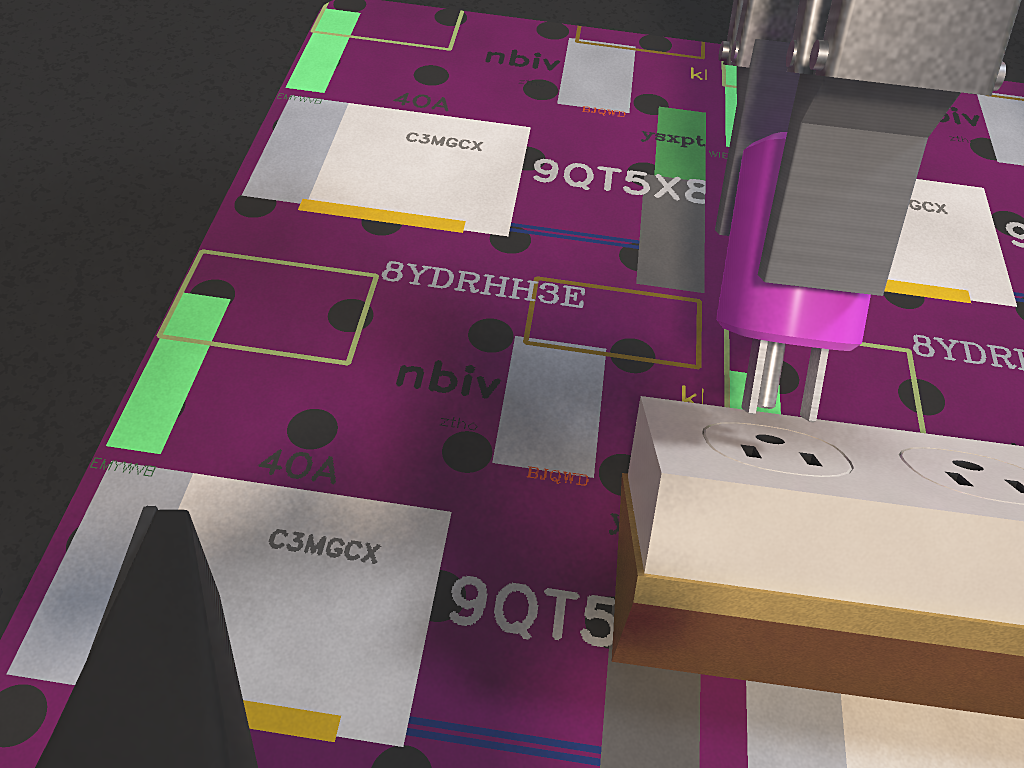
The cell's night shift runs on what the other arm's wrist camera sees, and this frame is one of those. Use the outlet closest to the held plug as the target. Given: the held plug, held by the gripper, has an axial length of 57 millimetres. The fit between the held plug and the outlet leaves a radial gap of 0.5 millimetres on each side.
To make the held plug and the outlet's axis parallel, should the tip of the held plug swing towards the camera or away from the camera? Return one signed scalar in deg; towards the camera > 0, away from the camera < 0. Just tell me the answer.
-6.4

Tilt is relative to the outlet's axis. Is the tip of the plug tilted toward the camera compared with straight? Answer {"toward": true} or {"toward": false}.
{"toward": true}

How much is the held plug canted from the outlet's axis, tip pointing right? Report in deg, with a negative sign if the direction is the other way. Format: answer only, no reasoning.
1.6

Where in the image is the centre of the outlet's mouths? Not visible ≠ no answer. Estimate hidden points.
(775, 447)

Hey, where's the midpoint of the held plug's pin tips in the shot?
(771, 411)

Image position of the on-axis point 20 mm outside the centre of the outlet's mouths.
(793, 359)

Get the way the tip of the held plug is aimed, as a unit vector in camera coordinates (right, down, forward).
[-0.13, 0.98, 0.14]

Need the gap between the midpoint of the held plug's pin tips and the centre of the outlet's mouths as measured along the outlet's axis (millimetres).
7.9 mm

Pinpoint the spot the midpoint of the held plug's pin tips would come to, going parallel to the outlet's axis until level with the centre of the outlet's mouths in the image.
(764, 445)
